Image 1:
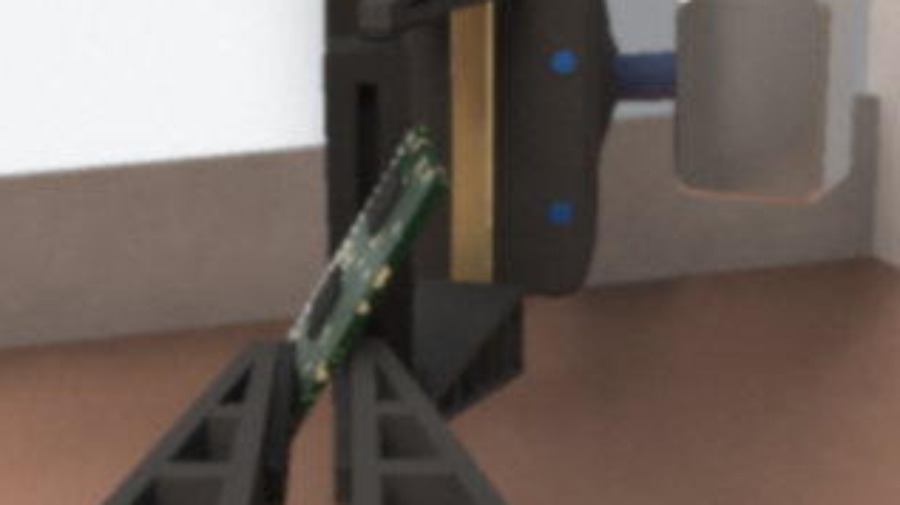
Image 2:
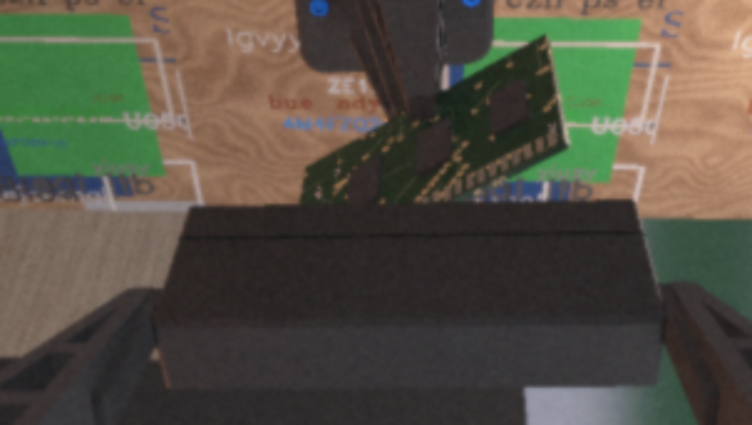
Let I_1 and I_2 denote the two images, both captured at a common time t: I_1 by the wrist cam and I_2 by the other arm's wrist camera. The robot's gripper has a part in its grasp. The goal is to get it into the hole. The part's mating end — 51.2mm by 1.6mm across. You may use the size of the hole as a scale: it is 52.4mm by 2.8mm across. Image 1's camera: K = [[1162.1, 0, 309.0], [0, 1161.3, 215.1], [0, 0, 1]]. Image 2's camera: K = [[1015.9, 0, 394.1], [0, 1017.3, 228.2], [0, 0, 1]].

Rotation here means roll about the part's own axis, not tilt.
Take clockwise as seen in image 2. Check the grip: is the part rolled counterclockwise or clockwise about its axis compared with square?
Counterclockwise

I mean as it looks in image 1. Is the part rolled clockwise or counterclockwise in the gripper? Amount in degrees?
Clockwise, 31°

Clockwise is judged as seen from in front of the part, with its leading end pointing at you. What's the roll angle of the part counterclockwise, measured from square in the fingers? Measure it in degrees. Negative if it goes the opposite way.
31
